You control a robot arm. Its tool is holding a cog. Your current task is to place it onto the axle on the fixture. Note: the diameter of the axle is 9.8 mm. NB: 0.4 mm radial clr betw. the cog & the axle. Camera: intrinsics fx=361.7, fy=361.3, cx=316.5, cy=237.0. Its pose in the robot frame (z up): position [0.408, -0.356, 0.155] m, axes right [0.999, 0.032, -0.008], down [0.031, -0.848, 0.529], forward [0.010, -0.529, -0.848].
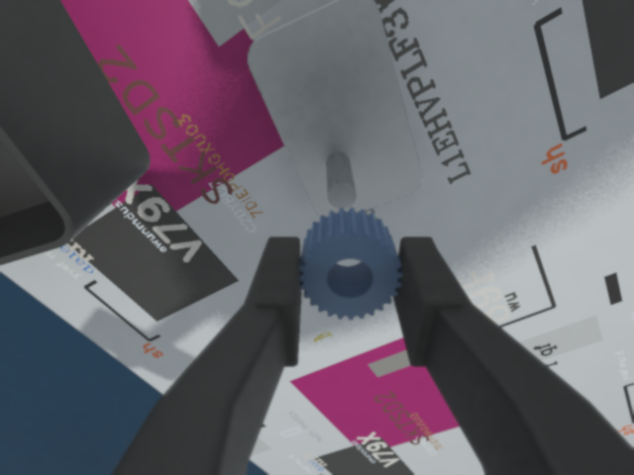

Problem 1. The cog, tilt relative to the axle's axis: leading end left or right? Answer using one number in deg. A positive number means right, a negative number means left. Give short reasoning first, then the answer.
Leading end at [347, 248]
10 mm back along its center line: [349, 268]
If it were straight, that would be at [350, 271]
The difference has a component of 0.9 px left
At about 4.17 px/mm, that's 0.9 / 4.17 = 0.2 mm
Its back end leans asin(0.2 / 10) = 1° that way, so its leading end points right
Answer: +1
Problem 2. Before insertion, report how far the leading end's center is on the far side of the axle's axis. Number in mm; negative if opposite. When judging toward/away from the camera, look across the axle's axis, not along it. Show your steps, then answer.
Leading end at [347, 248], axle at [341, 196]
Gap along the axis ≈ 30.4 mm
Pushed straight on, it lands at [342, 198]
Its miss has a component of 2.5 px to the far side
Scale that way ≈ 2.69 px/mm
Offset = 2.5 / 2.69 = 0.9 mm
Answer: +0.9
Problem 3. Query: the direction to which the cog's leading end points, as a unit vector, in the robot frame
[0.04, -0.09, -1.00]
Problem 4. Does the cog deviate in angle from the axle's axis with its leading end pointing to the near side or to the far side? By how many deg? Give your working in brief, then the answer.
Leading end at [347, 248]
10 mm back along its center line: [349, 268]
If it were straight, that would be at [350, 271]
The difference has a component of 3.1 px to the near side
At about 3.31 px/mm, that's 3.1 / 3.31 = 0.9 mm
Its back end leans asin(0.9 / 10) = 5° that way, so its leading end points to the far side
Answer: far side, 5°
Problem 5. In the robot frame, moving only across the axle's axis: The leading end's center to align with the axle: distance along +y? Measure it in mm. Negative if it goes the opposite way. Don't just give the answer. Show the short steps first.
Move right ≈ 0.0 mm, along [0.99, 0.17, 0.00]
Move to the far side ≈ -0.9 mm, along [0.17, -0.99, 0.00]
y: 0.0 × 0.17 + -0.9 × -0.99 = 0.9 mm
Answer: +0.9
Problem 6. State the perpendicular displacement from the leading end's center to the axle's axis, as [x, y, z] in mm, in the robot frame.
[-0.1, 0.9, 0.0]
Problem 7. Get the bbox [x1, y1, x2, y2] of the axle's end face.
[327, 182, 356, 209]
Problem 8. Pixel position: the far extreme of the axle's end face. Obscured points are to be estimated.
[343, 208]
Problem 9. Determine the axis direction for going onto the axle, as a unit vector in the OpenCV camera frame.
[0.01, -0.53, 0.85]
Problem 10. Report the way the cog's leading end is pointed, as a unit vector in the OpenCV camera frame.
[0.04, -0.45, 0.89]
